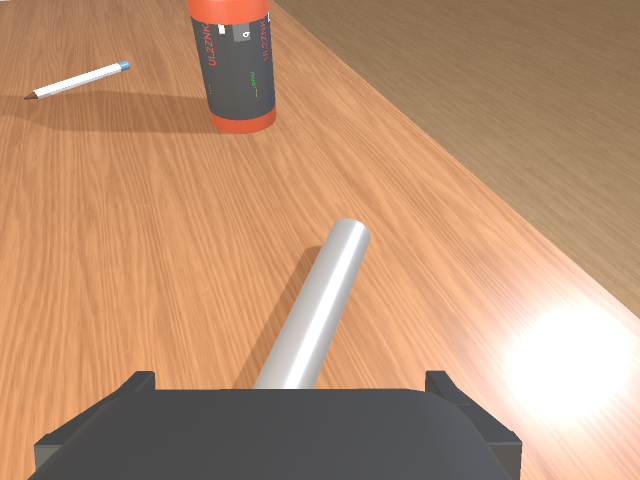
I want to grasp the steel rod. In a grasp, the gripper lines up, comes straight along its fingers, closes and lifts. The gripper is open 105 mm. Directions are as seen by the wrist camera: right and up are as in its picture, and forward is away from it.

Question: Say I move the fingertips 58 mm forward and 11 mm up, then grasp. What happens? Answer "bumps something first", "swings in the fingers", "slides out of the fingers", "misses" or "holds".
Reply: slides out of the fingers
